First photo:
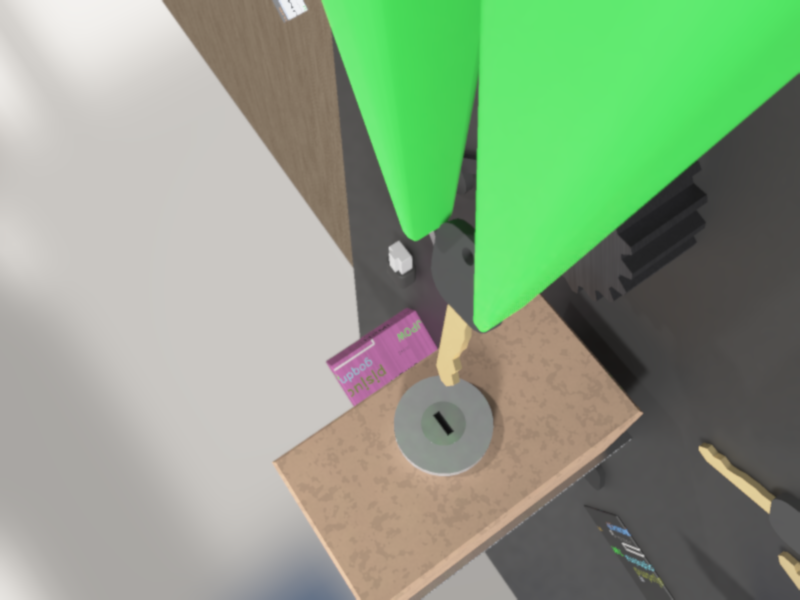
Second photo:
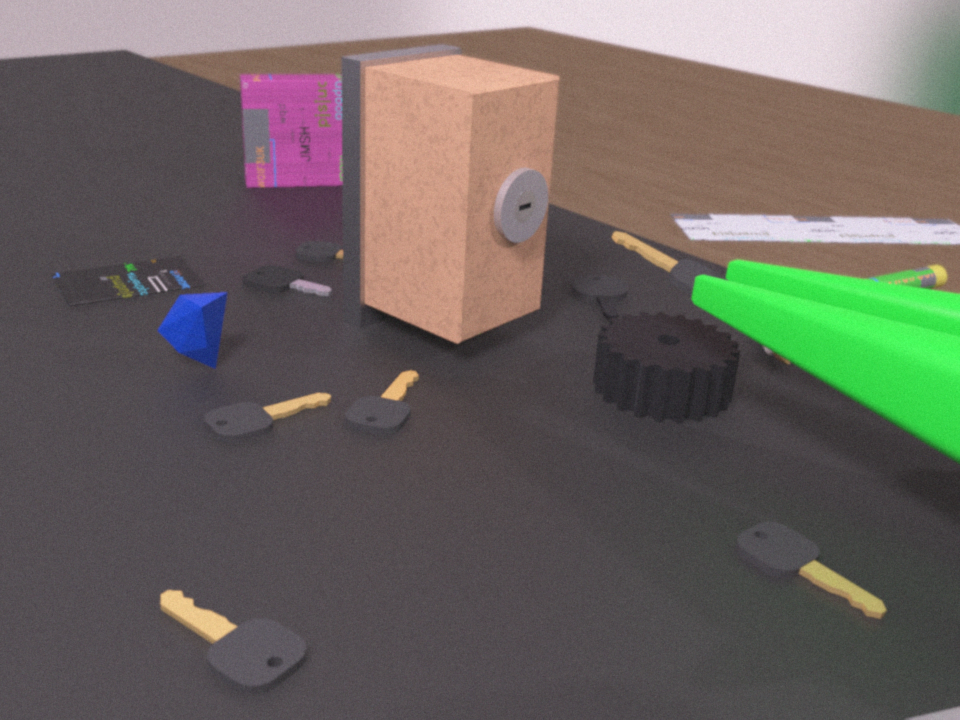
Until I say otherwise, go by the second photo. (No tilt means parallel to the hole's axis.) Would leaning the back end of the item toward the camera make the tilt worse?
No

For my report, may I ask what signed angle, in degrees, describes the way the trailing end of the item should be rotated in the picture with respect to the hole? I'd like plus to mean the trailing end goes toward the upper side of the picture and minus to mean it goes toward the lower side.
+11°

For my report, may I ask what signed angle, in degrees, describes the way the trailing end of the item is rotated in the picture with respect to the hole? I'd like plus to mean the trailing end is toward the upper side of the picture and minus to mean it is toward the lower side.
-11°

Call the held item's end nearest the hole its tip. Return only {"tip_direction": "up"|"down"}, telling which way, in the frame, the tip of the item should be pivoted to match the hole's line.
{"tip_direction": "down"}
